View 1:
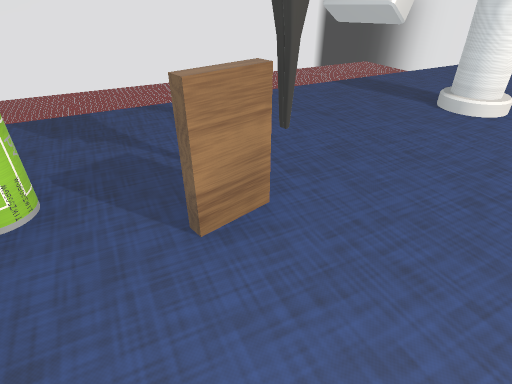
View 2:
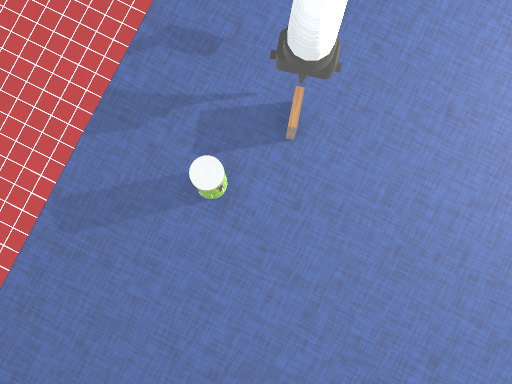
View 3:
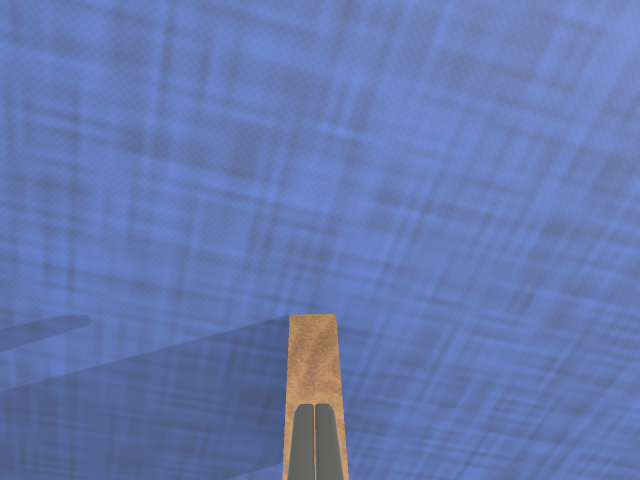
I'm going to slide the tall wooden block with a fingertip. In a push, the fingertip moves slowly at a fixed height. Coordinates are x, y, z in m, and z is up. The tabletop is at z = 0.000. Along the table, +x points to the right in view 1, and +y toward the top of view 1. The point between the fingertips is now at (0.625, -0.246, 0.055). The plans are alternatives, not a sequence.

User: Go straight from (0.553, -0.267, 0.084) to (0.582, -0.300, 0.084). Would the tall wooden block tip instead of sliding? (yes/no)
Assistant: yes

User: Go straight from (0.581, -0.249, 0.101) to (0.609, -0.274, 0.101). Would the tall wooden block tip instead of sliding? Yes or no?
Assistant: Yes

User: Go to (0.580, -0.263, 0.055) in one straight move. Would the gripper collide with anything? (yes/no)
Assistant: yes

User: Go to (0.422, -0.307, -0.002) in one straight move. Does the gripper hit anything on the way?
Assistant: Yes.

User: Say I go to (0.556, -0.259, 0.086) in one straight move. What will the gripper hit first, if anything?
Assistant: The tall wooden block
